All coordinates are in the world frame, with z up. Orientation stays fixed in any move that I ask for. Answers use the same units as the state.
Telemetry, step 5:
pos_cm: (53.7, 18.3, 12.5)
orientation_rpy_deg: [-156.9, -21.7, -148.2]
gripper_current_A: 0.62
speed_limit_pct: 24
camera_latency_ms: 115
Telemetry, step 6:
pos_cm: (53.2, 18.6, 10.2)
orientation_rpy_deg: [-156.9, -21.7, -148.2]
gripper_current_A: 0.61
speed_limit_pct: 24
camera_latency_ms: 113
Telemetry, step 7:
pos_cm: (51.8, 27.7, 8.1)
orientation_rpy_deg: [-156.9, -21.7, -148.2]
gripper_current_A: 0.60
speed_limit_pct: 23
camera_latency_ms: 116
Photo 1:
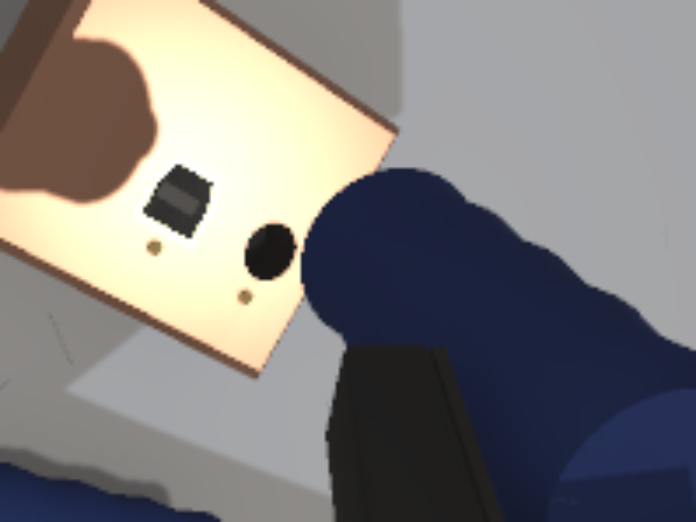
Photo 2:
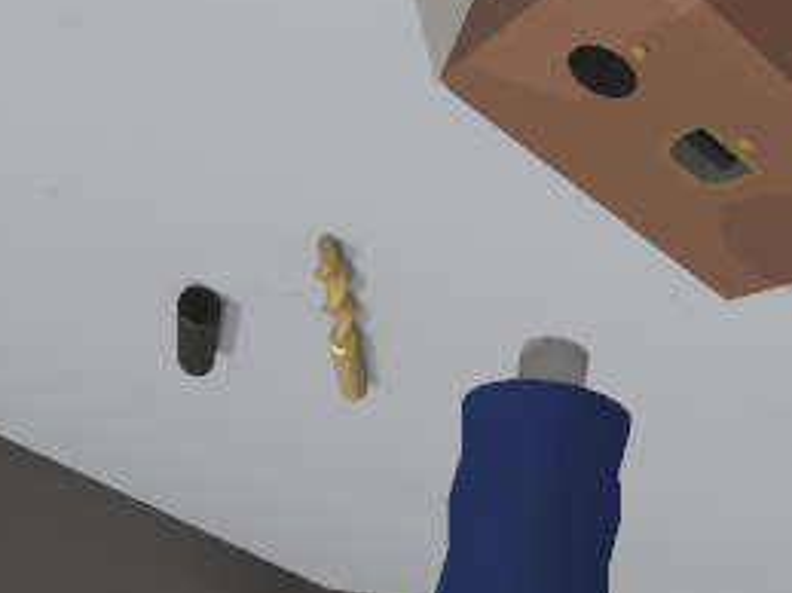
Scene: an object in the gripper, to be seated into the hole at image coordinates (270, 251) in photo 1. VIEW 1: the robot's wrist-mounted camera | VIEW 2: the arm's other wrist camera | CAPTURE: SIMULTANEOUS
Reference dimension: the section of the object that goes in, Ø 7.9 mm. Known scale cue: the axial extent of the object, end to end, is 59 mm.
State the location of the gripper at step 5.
(53.7, 18.3, 12.5)
